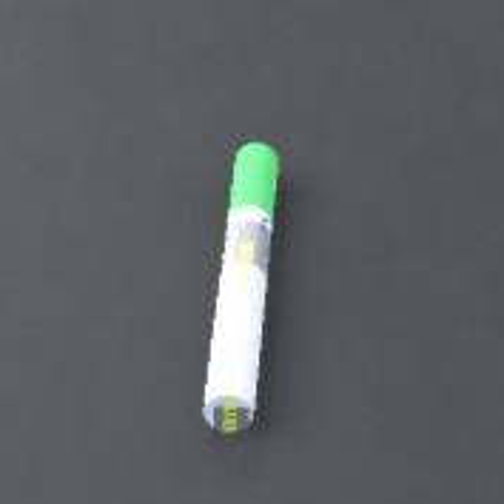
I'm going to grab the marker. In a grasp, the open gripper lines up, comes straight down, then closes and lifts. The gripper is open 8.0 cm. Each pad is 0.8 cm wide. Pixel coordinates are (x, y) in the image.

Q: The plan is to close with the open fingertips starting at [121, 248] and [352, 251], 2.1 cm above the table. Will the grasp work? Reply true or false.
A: false
